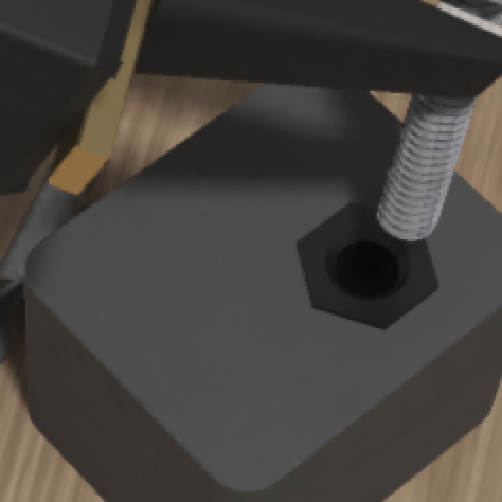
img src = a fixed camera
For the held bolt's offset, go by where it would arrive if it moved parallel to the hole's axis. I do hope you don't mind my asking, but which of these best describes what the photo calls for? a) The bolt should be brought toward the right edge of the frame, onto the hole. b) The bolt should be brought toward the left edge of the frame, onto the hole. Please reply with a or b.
b
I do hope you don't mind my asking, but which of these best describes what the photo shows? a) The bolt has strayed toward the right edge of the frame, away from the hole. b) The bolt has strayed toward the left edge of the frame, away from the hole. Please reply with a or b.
a
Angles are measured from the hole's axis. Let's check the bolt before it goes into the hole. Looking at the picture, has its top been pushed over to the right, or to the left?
Right
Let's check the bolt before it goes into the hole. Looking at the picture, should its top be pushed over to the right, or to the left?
Left
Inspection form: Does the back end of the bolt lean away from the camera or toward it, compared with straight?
The back end leans 9° away from the camera.
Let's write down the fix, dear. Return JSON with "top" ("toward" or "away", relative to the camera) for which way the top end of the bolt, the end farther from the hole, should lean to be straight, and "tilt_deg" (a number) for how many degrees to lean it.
{"top": "toward", "tilt_deg": 9}
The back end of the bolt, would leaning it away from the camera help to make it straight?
No
